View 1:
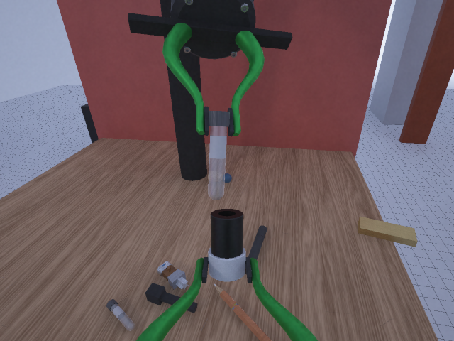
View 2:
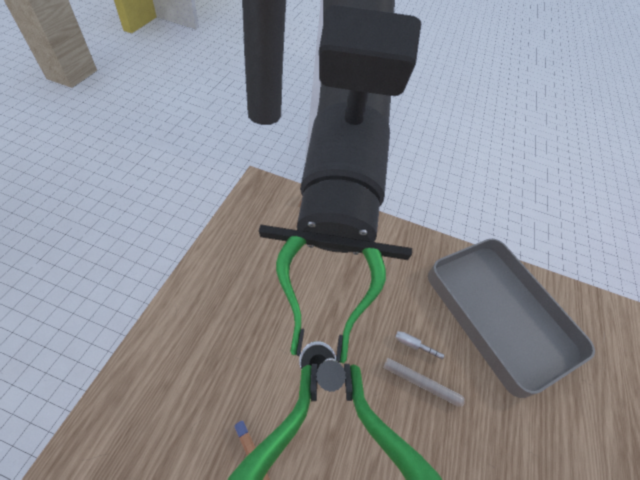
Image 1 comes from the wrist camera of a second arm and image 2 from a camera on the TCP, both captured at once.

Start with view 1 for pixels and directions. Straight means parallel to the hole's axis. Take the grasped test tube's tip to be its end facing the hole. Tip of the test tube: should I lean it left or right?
Right.

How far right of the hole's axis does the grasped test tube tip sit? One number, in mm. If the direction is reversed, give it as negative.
-6

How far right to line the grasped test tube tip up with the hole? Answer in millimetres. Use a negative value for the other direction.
6
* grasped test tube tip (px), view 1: (215, 199)
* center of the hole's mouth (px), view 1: (227, 213)
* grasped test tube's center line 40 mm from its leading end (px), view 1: (218, 128)
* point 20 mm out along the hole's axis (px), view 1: (227, 178)
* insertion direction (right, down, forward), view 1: [0.00, 0.99, 0.15]
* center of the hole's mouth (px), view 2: (318, 363)
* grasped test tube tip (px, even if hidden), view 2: (330, 367)
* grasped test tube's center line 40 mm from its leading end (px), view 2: (330, 374)
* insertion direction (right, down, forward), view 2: [-0.02, 0.25, 0.97]
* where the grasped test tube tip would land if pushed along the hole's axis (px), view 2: (330, 366)
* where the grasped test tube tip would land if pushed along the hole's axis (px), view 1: (215, 213)

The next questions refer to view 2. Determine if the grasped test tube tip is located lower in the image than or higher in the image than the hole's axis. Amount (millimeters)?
lower, 1 mm

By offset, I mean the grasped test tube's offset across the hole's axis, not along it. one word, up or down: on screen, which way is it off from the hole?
down
